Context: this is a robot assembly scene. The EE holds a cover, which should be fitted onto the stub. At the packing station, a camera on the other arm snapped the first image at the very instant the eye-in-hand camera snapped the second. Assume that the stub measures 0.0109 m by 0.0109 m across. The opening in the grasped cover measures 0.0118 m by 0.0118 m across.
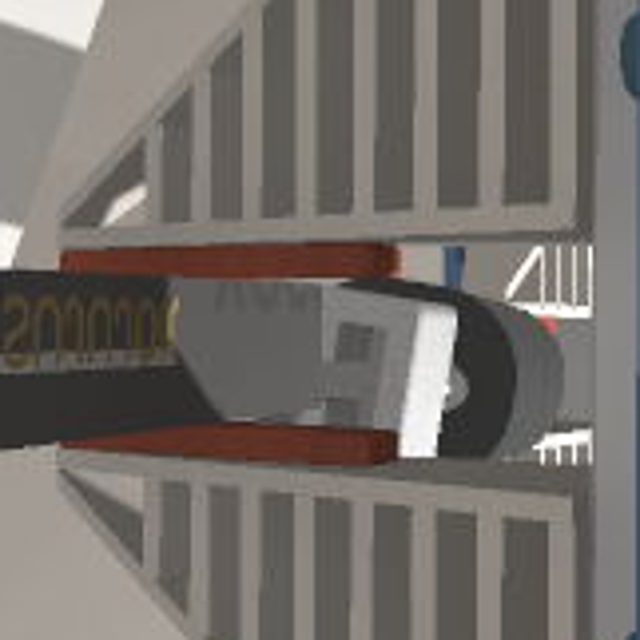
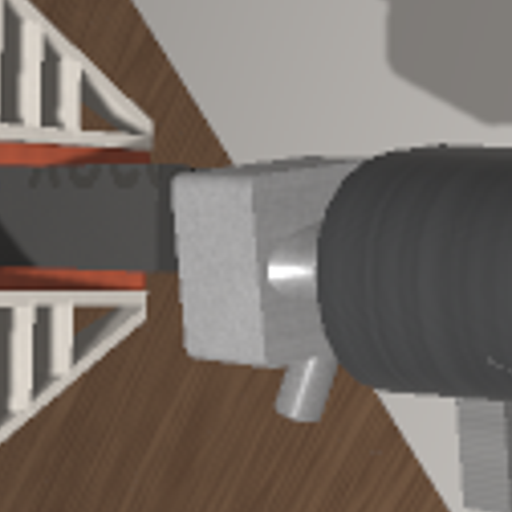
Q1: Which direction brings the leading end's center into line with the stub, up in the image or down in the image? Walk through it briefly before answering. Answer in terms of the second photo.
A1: Leading end at (251,254), stub at (201,219)
Gap along the axis ≈ 9.9 mm
Pushed straight on, it lands at (188,252)
Its miss has a component of 33.1 px down in the image
Scale that way ≈ 9.84 px/mm
Offset = 33.1 / 9.84 = 3.4 mm
So: up
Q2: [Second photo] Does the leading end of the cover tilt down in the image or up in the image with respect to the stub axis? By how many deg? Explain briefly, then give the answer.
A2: Leading end at (251,254)
30 mm back along its center line: (473,269)
If it were straight, that would be at (472,260)
The difference has a component of 8.8 px down in the image
At about 11.5 px/mm, that's 8.8 / 11.5 = 0.8 mm
Its rear end leans asin(0.8 / 30) = 2° that way, so its leading end points up in the image
So: up, 2°
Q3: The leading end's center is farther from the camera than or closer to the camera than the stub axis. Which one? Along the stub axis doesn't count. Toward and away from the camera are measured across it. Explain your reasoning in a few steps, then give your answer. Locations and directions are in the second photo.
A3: The second photo: leading end at (251,254), stub at (201,219)
The first photo: leading end at (318,380), stub at (263,345)
Let g be the gap along the axis, d the offset away from the second photo's camera, and s the offset downward in the second photo
s ≈ 3.4 mm
In the second photo it looks 4.7 mm out along the axis: 0.61 g + 0.79 d - 0.01 s = 4.7
In the first photo it looks 5.0 mm out along the axis: 0.38 g - 0.92 d - 0.05 s = 5.0
Solving: g = 9.8 mm, d = -1.6 mm
So: closer
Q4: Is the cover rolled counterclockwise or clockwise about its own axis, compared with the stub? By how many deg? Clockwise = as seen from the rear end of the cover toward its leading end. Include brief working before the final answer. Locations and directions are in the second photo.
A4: Across its leading end, its midline runs from (243,164) to (258,342)
Matched to the stub, that would run from (255,163) to (247,344)
So it's rolled about 9° counterclockwise
So: counterclockwise, 9°
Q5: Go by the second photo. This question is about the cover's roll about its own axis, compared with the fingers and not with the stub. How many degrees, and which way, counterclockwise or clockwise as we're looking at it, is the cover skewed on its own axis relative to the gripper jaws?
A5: 9 degrees counterclockwise
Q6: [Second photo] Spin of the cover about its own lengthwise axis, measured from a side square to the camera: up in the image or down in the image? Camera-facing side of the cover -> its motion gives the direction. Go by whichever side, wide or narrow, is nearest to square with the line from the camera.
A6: down
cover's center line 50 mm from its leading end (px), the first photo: (463,377)
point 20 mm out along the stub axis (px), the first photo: (340,342)
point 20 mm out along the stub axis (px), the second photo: (333,220)
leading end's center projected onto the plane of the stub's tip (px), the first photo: (279,383)
